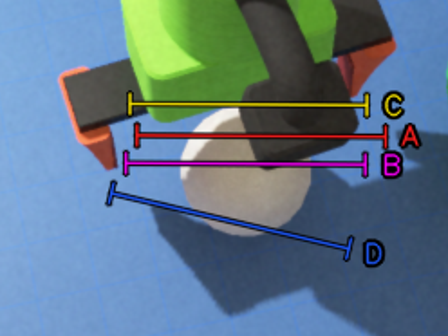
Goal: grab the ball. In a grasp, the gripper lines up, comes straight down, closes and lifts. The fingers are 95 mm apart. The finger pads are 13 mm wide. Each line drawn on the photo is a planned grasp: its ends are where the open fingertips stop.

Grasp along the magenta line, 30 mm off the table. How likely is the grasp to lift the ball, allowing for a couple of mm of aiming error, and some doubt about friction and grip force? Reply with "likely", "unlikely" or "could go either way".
likely
